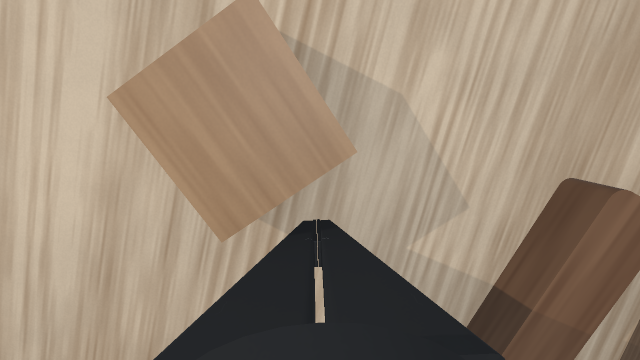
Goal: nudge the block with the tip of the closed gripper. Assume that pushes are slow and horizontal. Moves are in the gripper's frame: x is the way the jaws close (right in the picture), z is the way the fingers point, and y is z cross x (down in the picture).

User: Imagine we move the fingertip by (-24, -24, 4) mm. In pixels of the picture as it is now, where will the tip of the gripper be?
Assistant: (248, 171)

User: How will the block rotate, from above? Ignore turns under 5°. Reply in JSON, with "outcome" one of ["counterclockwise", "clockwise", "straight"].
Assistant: {"outcome": "clockwise"}
